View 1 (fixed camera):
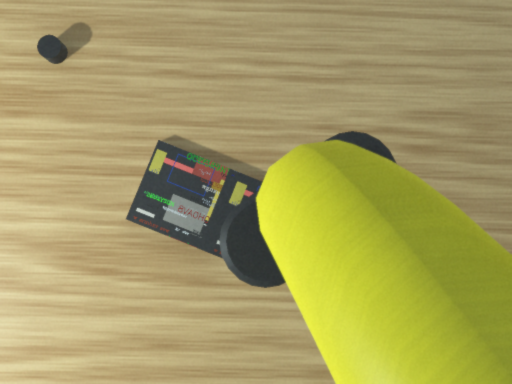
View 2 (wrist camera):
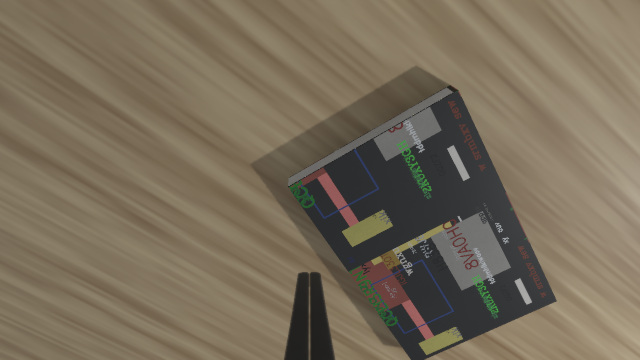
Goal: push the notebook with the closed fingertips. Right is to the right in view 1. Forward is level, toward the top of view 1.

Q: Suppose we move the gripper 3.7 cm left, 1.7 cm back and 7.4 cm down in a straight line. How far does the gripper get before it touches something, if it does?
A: All the way
